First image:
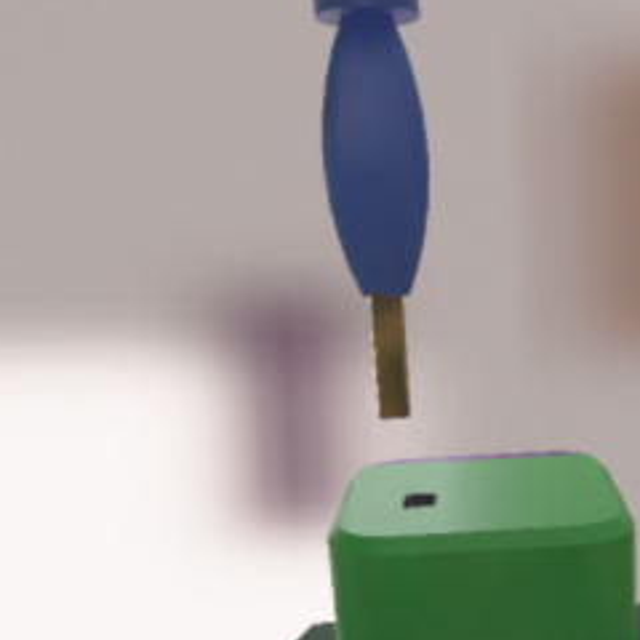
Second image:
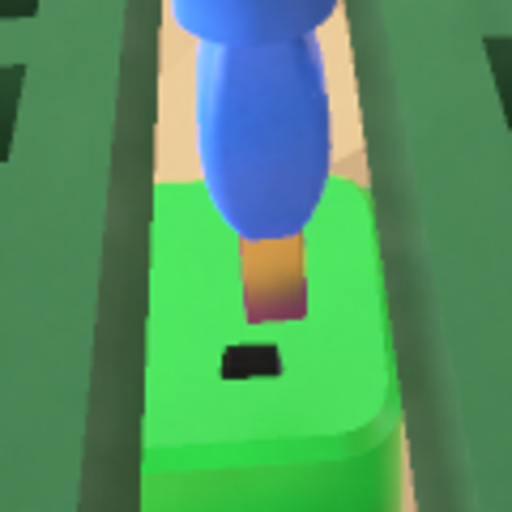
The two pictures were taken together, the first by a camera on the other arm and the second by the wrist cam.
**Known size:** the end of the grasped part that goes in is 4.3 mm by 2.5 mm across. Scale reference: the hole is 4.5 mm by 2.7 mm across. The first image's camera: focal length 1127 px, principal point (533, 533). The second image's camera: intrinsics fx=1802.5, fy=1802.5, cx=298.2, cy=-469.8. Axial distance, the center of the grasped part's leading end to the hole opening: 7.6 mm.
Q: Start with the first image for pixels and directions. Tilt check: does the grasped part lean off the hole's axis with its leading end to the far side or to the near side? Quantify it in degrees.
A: 1° to the near side

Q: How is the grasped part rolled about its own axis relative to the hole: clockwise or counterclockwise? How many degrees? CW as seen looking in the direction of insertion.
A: 1° counterclockwise

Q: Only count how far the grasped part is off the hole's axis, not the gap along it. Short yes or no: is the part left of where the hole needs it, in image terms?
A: Yes

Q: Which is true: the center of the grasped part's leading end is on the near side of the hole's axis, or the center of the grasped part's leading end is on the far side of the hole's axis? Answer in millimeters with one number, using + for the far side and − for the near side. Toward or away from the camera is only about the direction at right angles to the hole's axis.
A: -1.8

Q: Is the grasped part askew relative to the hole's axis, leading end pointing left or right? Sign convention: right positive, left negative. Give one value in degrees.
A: 0

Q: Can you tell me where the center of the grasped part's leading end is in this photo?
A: (395, 414)

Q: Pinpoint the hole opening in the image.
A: (420, 500)

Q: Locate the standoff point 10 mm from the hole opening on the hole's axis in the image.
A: (411, 379)

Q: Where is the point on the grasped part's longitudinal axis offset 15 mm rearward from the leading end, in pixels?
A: (381, 215)

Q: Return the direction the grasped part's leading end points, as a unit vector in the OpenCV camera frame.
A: [0.04, 0.96, 0.28]

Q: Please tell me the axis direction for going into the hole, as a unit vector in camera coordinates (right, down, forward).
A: [0.04, 0.95, 0.29]

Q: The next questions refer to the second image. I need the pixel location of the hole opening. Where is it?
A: (251, 360)

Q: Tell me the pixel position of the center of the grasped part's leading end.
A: (275, 306)

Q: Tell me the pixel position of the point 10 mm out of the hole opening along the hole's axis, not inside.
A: (246, 268)

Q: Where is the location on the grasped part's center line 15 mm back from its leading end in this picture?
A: (265, 154)

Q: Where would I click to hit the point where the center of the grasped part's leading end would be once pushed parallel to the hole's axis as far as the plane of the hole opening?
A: (278, 376)

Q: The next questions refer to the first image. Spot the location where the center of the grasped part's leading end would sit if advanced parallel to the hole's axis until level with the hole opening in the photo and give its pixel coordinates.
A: (402, 507)

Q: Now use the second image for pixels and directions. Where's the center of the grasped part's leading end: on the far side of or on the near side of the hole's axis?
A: Near side

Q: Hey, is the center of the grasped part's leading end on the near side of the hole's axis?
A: Yes
